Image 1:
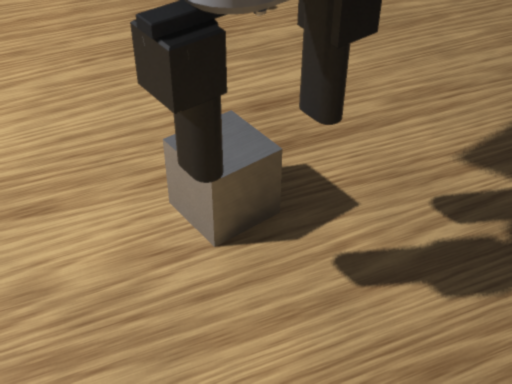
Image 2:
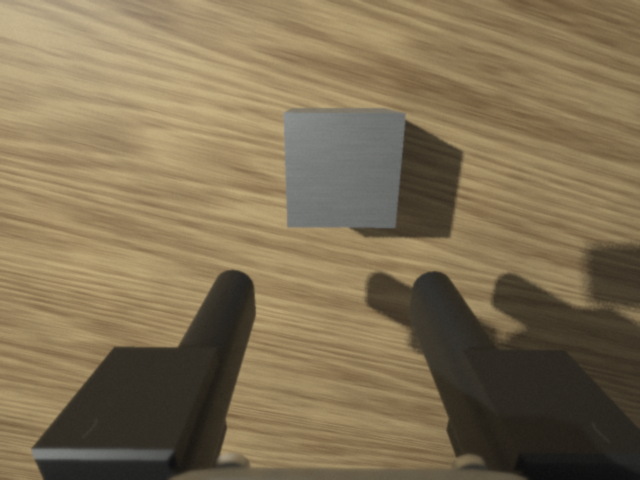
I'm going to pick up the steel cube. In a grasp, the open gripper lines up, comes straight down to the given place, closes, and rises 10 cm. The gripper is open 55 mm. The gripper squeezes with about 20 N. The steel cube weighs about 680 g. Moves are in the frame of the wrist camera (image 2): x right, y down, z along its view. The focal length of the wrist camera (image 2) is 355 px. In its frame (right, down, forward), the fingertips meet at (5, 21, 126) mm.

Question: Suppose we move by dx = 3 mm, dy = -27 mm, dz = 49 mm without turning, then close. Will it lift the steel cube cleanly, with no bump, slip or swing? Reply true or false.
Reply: false

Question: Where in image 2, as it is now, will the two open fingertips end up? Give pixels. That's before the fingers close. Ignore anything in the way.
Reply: (279, 228) and (390, 229)

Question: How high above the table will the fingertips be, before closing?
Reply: 17 mm

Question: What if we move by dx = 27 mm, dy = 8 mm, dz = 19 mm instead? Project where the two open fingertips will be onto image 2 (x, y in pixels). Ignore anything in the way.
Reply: (330, 311) and (464, 312)

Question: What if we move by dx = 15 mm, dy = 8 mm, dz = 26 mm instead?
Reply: (301, 308) and (430, 309)
